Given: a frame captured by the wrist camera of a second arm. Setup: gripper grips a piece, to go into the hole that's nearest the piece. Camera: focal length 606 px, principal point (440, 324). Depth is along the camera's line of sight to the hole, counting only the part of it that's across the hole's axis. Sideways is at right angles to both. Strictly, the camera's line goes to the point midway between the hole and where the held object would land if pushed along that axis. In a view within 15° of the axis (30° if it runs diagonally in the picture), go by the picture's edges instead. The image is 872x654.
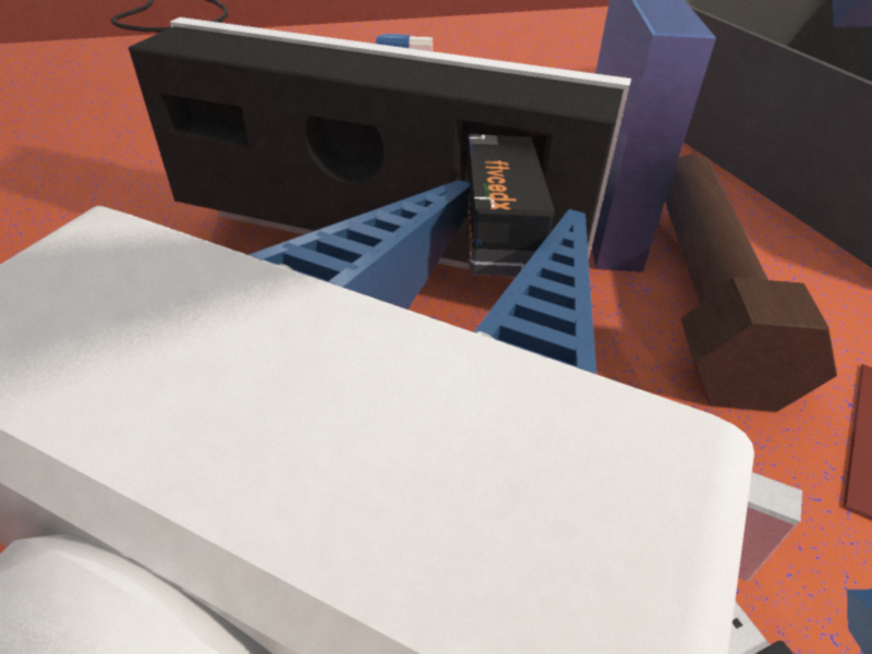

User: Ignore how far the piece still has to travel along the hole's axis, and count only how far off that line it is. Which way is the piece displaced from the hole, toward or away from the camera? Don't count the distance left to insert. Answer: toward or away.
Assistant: toward
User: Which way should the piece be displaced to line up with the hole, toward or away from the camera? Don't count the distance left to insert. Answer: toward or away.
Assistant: away
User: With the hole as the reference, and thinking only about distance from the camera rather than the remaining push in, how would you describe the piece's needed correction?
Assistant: Further from the camera
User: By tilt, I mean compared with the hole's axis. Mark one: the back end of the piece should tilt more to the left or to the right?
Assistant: left
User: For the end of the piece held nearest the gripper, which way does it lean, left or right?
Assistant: right
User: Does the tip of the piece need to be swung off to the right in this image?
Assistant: Yes.
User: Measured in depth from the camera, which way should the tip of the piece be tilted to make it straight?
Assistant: Toward the camera
